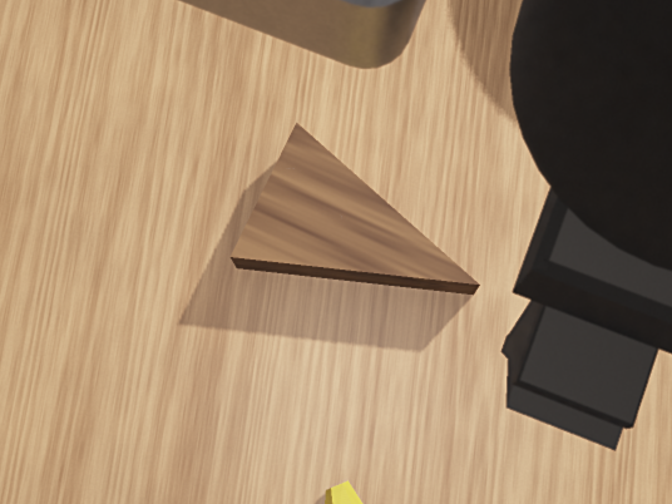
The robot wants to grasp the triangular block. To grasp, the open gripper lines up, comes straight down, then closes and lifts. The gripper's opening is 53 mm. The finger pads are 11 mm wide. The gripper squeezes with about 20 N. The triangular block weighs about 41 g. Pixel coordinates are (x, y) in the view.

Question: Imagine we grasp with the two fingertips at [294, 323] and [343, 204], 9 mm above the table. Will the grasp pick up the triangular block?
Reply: No.
